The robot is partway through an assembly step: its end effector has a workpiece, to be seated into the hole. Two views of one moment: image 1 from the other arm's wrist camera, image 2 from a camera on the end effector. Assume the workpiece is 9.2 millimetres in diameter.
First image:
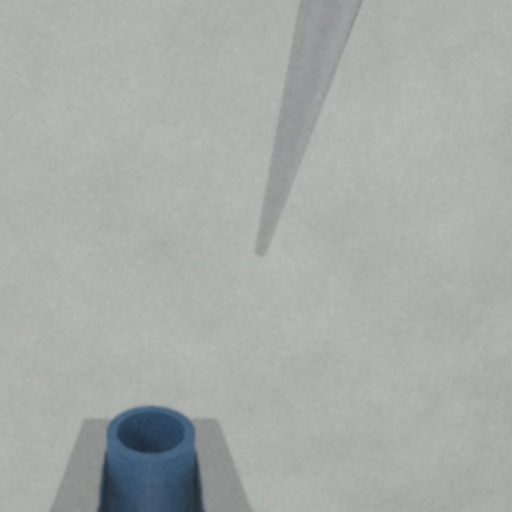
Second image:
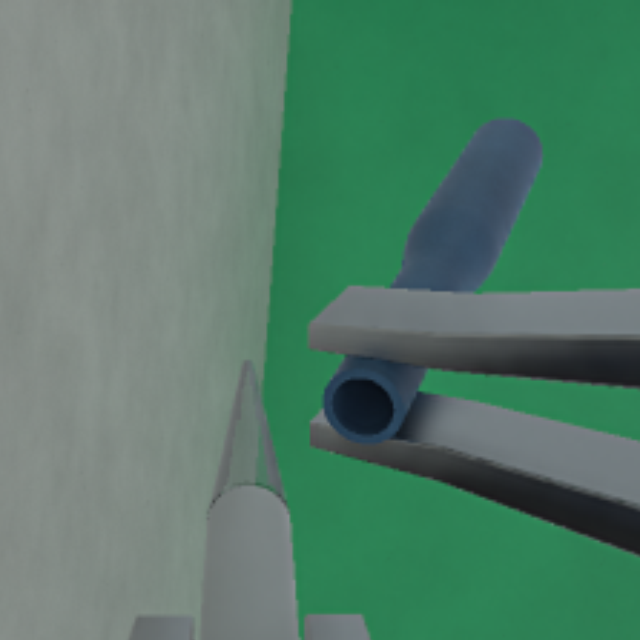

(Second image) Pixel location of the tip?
(247, 365)
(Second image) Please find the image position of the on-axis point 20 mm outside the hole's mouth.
(331, 462)
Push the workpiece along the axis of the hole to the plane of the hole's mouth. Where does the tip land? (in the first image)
(252, 391)
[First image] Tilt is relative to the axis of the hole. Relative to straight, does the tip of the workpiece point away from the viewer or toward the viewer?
away
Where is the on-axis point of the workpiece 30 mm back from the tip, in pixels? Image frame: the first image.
(308, 79)
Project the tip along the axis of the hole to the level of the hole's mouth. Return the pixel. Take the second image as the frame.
(297, 303)
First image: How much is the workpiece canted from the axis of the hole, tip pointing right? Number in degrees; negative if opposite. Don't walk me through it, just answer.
-8
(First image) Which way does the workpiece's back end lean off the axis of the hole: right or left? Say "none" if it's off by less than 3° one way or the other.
Right
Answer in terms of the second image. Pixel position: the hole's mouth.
(362, 407)
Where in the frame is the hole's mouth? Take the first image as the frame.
(150, 431)
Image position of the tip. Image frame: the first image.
(260, 252)
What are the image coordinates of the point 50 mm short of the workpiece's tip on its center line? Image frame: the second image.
(248, 502)
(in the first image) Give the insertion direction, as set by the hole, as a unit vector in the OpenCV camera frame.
[0.00, 0.95, 0.31]
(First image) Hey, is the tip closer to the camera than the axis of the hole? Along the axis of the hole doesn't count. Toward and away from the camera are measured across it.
No
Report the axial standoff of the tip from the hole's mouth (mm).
26 mm
